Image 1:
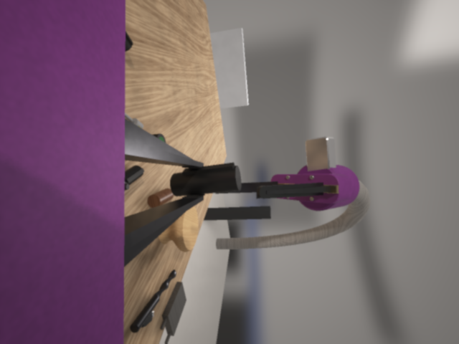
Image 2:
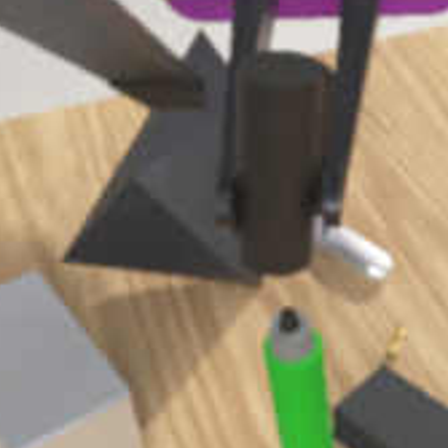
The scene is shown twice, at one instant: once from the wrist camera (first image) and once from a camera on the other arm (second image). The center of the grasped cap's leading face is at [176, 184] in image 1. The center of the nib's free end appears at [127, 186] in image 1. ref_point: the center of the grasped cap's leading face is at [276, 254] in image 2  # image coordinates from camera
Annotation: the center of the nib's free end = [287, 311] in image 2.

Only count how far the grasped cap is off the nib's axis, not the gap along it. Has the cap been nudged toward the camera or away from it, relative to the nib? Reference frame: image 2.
Toward it
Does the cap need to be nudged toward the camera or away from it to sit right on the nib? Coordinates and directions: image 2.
Away from it
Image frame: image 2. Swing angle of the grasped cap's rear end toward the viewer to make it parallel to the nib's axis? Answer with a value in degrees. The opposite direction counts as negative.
7
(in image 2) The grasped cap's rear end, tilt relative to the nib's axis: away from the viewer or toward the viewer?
away
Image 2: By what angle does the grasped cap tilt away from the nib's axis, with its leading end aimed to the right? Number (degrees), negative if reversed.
-8
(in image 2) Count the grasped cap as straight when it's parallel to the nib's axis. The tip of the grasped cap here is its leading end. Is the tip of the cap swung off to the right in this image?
No.
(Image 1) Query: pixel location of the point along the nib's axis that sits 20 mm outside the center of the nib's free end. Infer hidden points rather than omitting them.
[155, 187]
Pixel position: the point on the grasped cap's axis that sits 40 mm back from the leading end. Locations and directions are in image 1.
[228, 179]
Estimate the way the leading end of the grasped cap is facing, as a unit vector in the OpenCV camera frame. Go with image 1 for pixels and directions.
[-0.96, 0.11, 0.24]
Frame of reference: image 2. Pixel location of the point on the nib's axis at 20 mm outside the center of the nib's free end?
[280, 257]
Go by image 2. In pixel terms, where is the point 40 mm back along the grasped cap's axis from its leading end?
[280, 98]
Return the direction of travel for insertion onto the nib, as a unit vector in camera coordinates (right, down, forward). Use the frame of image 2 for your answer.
[0.07, 0.72, 0.69]
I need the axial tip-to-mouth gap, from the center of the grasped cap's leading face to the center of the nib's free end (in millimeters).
30.9 mm
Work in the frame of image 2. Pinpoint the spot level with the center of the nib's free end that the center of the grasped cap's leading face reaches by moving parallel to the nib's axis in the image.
[288, 341]
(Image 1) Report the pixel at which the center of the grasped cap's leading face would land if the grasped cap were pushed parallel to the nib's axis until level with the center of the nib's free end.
[136, 184]
